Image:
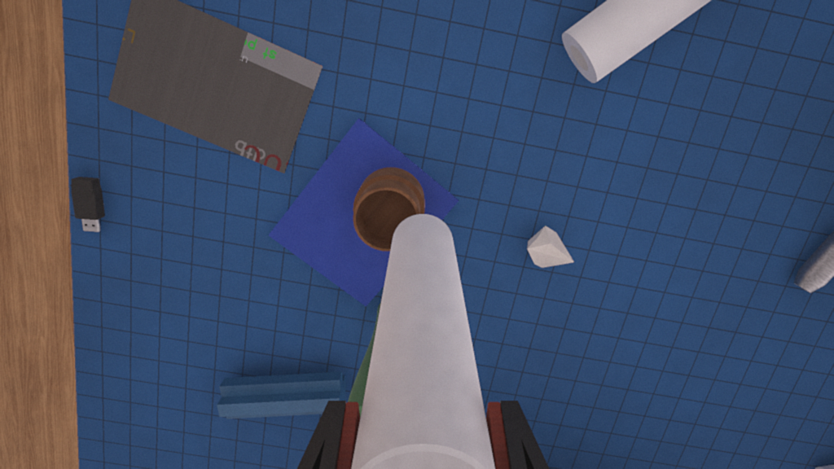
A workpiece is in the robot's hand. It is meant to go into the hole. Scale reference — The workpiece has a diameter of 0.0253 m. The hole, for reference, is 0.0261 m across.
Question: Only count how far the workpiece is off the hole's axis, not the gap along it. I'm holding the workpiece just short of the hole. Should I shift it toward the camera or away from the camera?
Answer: I should shift it toward the camera.
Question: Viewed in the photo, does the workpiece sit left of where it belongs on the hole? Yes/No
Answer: No
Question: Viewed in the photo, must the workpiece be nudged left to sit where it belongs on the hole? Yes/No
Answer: Yes
